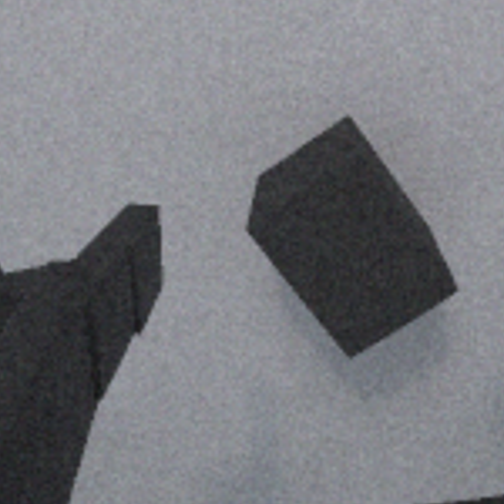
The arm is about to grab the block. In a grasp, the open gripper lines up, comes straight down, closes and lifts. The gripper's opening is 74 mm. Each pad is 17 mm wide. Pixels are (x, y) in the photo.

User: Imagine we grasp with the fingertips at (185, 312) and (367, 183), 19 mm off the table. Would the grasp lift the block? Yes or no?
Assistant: No
